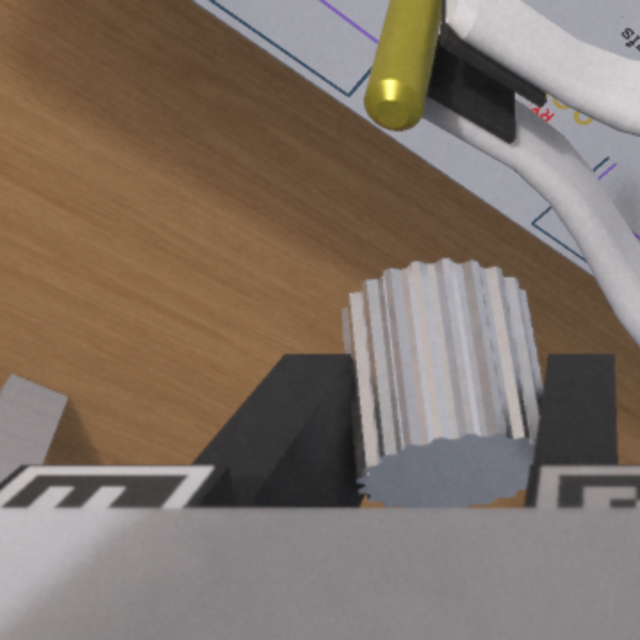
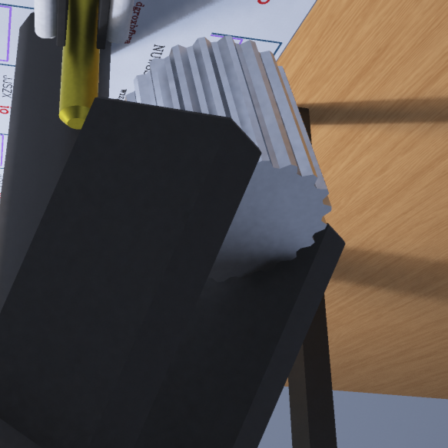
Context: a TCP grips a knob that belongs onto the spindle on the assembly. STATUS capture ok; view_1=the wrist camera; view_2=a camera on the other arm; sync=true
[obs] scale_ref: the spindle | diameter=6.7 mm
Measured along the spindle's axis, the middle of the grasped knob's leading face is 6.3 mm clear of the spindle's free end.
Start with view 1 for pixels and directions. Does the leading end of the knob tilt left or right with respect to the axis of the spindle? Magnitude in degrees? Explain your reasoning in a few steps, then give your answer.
Leading end at (436, 312)
20 mm back along its center line: (455, 453)
If it were straight, that would be at (417, 434)
The difference has a component of 42.3 px right
At about 8.57 px/mm, that's 42.3 / 8.57 = 4.9 mm
Its rear end leans asin(4.9 / 20) = 14° that way, so its leading end points left
=> 14° left
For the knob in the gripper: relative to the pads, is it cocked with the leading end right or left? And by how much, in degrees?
11° left
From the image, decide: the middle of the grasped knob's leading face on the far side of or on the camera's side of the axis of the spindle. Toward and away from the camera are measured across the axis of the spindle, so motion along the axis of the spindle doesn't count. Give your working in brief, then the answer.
View 1: leading end at (436, 312), spindle at (391, 113)
View 2: leading end at (204, 106), spindle at (77, 123)
Let g be the gap along the axis, d the offset away from view 1's camera, and s the offset to the right in view 1
s ≈ 9.2 mm
In view 1 it looks 22.0 mm out along the axis: 0.58 g + 0.81 d - 0.06 s = 22.0
In view 2 it looks -3.3 mm out along the axis: 0.86 g - 0.19 d - 0.48 s = -3.3
Solving: g = 6.4 mm, d = 23.2 mm
=> far side
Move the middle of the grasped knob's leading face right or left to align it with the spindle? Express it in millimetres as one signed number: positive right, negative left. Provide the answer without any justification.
-9.2
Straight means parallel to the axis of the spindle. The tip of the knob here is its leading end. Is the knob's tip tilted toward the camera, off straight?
Yes.
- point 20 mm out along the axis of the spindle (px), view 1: (364, 231)
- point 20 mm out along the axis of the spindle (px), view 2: (72, 231)
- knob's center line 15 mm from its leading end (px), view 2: (222, 182)
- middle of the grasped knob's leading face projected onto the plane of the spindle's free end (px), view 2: (203, 69)
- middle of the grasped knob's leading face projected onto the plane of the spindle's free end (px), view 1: (441, 278)
